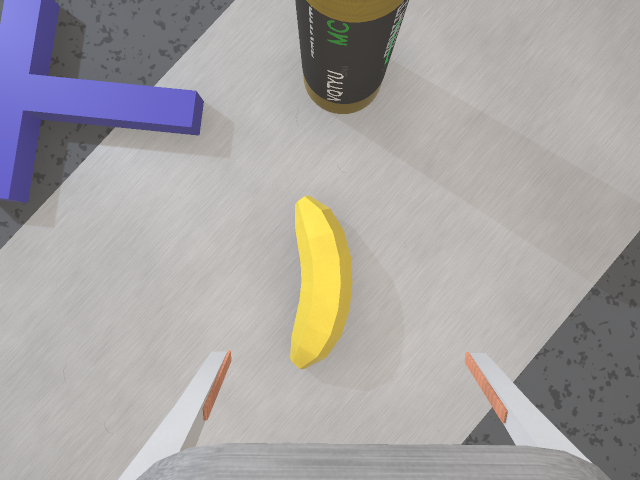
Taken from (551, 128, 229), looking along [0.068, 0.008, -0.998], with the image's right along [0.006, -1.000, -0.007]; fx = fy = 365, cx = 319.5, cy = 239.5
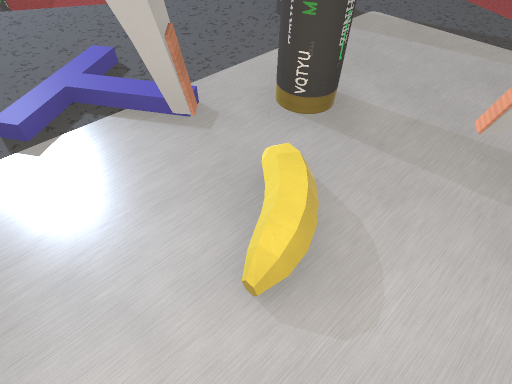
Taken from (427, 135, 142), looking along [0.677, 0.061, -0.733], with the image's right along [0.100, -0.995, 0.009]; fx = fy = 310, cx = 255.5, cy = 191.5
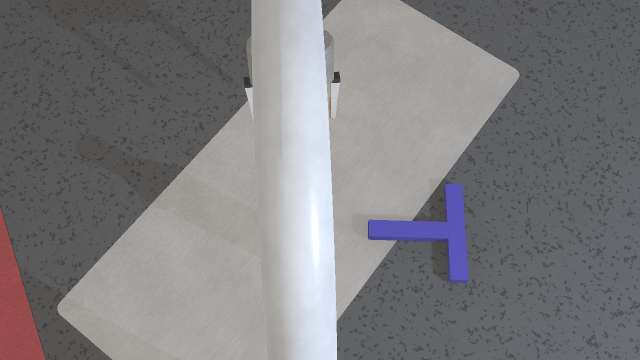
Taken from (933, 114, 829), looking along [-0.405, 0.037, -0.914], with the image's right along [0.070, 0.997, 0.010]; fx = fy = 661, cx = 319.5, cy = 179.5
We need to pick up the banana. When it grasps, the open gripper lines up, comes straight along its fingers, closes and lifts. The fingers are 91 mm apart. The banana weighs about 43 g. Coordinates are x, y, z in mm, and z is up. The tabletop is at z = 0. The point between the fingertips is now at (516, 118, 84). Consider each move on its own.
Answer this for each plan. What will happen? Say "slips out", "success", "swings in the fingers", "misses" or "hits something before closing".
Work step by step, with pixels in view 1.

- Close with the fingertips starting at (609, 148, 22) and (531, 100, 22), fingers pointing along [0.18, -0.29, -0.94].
Open fingertips: (288, 165) and (373, 300)
Their height above the table: 22 mm
Way in: clear.
The fingers overlap it by 5 mm from their tips.
They meet a corner or a slope.
That's too steep for friction to hold.
Answer: slips out

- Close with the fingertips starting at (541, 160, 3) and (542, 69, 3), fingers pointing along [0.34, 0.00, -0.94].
Open fingertips: (270, 280) and (418, 281)
Their height above the table: 3 mm
Way in: clear.
The fingers overlap it by 25 mm from their tips.
Width at the pads: 29 mm
Once gripped, the pads press on it head-on.
Weight: about 43 g
Center of mass: (320, 281)
The pads can hold that.
Answer: success

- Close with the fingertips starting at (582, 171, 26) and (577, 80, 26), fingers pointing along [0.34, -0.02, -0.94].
Open fingertips: (245, 209) and (408, 218)
Their height above the table: 26 mm
Way in: clear.
Between the pads: nothing. They close 4 mm short of it.
Answer: misses
